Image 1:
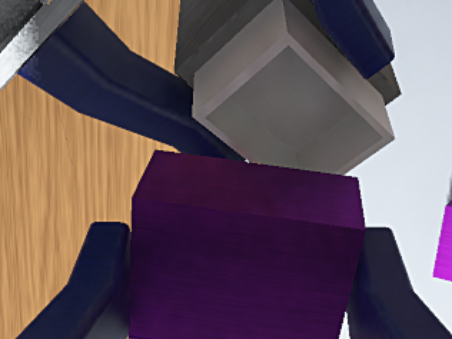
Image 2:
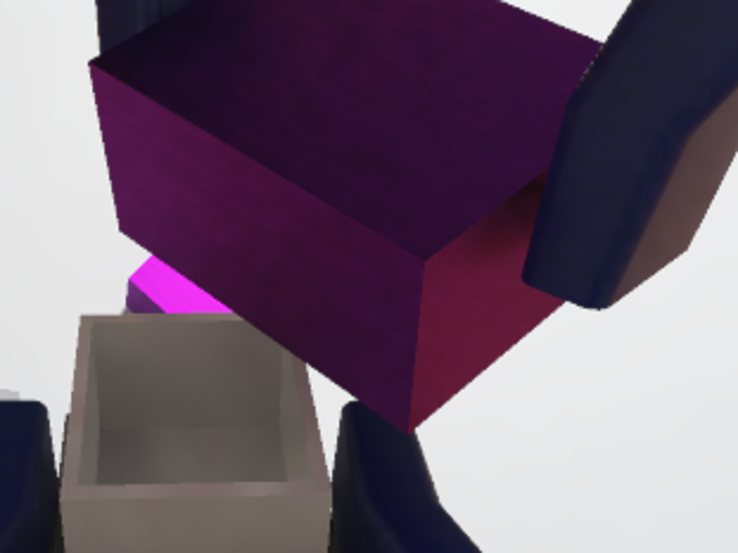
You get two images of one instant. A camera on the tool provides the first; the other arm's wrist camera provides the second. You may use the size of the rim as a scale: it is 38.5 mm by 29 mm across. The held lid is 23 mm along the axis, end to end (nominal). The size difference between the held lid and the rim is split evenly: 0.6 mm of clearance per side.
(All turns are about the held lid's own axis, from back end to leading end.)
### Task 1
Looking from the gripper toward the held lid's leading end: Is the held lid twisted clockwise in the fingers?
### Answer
yes

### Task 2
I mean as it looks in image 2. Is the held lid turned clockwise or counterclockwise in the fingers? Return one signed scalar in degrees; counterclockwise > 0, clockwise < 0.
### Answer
-5
